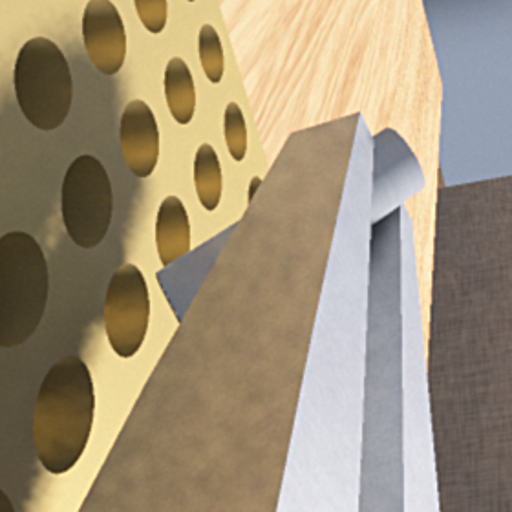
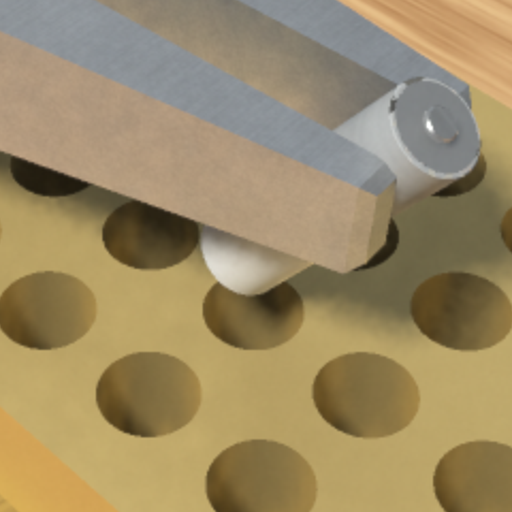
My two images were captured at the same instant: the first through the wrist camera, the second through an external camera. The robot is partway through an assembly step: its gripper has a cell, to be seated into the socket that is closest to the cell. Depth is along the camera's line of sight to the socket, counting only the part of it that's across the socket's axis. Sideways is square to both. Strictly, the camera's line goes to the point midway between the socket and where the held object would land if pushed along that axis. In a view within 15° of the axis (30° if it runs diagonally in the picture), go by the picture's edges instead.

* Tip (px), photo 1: (172, 310)
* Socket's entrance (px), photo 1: (128, 309)
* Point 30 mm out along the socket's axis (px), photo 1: (287, 281)
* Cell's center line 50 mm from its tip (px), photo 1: (405, 157)
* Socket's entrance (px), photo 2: (253, 310)
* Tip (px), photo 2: (241, 250)
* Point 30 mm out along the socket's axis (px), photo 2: (258, 172)
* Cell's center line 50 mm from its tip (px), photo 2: (437, 126)
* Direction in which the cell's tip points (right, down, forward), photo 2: [-0.45, 0.41, 0.79]
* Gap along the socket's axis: 10 mm
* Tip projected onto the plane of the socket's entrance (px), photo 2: (239, 294)
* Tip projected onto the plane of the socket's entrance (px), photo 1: (118, 319)

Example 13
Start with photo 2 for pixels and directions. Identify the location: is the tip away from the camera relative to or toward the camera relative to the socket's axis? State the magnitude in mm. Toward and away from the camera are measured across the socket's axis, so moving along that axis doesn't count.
Away, 3 mm

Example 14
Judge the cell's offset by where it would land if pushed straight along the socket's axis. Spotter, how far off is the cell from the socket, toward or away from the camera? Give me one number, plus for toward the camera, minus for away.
-3 mm

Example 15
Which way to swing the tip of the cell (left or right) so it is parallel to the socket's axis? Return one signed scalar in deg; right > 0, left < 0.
29.7

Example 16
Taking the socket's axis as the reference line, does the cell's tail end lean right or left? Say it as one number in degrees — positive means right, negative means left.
29.7

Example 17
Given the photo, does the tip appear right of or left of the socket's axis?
Left

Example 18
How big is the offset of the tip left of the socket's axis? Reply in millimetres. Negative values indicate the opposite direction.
2

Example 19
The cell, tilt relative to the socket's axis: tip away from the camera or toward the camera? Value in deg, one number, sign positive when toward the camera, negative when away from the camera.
-19.0
